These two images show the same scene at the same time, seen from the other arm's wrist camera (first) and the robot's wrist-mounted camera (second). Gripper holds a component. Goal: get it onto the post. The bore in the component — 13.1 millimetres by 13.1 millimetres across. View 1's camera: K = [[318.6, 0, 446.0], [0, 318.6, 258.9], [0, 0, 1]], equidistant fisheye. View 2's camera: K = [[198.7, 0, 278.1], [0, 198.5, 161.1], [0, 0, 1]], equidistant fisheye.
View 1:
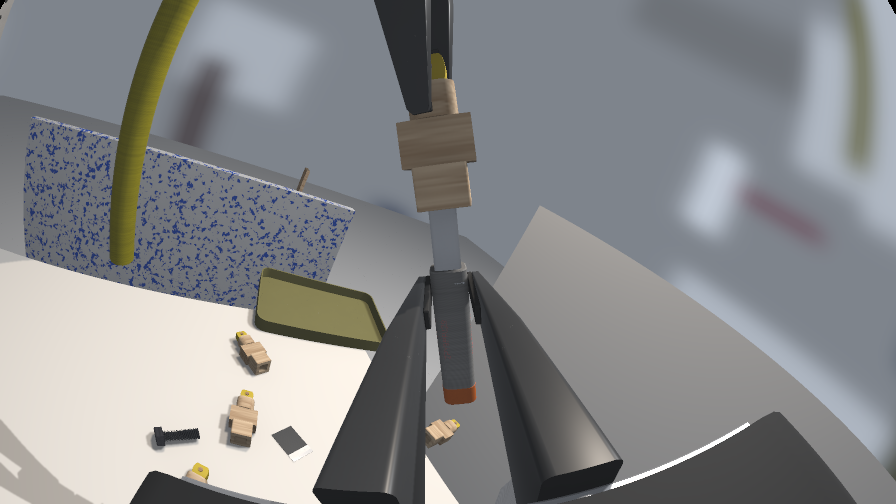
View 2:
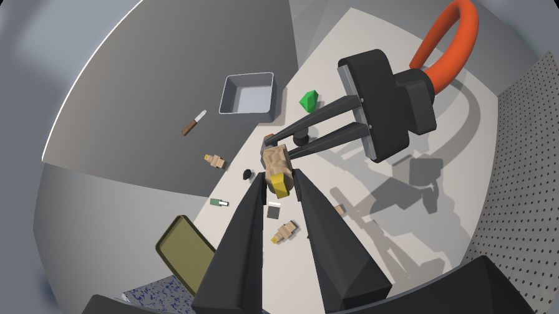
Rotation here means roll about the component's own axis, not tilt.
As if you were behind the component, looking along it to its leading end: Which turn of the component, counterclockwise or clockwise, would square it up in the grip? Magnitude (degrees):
12.0 deg clockwise

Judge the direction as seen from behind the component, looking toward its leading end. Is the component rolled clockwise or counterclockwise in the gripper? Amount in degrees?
12.0 deg counterclockwise

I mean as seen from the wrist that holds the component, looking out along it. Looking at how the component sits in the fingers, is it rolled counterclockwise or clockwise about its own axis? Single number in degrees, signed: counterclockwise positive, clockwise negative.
+12.0

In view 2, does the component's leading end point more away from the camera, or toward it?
Away

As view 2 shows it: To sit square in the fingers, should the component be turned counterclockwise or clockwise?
Clockwise
